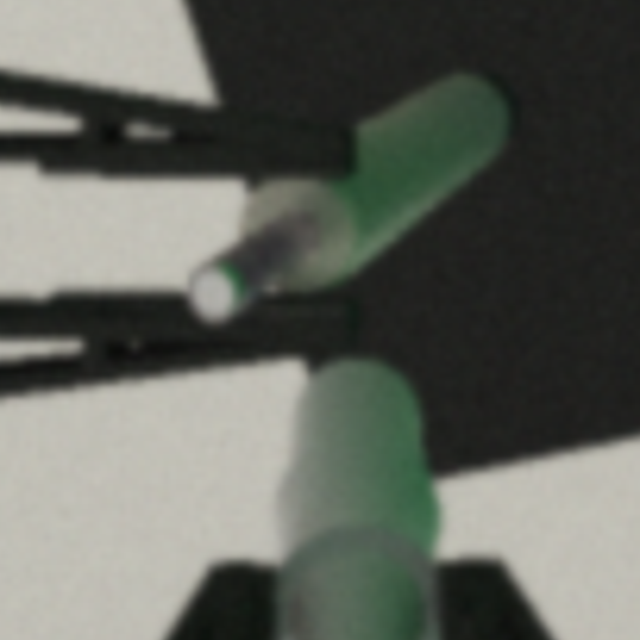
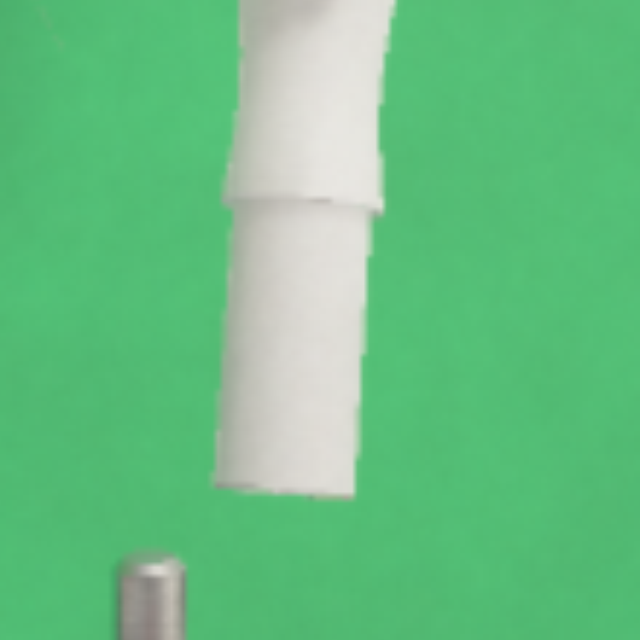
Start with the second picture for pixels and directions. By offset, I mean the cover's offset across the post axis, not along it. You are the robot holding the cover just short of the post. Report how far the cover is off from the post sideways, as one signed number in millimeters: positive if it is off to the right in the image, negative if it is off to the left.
+10 mm
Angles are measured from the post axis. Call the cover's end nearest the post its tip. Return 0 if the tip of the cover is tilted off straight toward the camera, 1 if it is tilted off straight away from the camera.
0
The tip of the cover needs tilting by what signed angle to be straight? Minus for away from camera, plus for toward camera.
-13°
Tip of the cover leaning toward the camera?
Yes
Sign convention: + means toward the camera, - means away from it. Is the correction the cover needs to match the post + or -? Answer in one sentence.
The correction is +.
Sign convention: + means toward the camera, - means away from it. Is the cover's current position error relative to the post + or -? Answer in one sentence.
The error is -.
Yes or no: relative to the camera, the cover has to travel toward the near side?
Yes
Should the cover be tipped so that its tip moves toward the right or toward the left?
Its tip should move toward the right.
